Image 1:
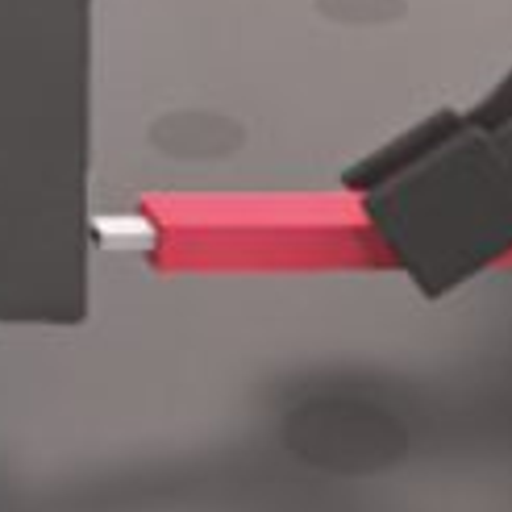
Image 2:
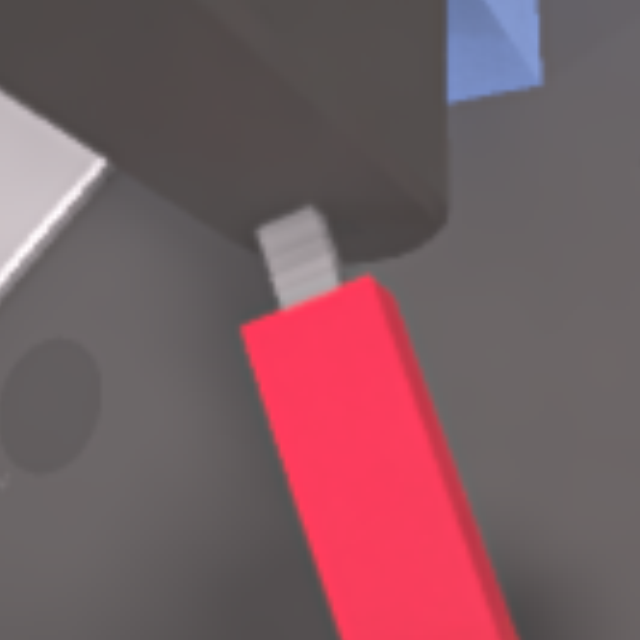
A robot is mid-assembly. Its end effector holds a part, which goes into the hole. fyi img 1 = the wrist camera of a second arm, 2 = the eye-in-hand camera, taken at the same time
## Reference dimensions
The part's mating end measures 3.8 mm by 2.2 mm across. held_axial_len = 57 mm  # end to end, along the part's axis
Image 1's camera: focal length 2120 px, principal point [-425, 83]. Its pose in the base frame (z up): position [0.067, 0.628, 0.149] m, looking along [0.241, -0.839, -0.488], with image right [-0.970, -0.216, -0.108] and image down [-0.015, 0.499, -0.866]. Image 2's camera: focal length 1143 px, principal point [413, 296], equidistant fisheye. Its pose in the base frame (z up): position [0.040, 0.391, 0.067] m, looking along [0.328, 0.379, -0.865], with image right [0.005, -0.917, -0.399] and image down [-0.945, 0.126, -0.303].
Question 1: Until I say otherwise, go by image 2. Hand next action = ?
Tilt the part's back end 19° to the left, pivoting on its tip. Roll it 9° anticlockwise, as seen from its back end. Move the part 2.4 mm to the right and 3.2 mm away from the viewer. Then guide it straight in.
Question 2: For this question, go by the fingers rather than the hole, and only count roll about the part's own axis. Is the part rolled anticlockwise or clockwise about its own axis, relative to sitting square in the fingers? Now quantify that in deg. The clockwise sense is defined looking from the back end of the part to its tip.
Unclear from this view: probably between 10° clockwise and 20° anticlockwise. A closer look or another angle would help.
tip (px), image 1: [95, 234]
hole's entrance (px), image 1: [87, 261]
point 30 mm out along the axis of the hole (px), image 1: [367, 270]
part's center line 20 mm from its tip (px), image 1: [267, 233]
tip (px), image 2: [290, 221]
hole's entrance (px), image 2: [328, 231]
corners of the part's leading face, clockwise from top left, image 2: [256, 228], [312, 204], [323, 215], [268, 238]
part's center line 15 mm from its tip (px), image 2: [366, 449]
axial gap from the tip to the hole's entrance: 0.8 mm
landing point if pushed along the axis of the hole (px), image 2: [290, 209]
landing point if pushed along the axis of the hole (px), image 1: [88, 234]
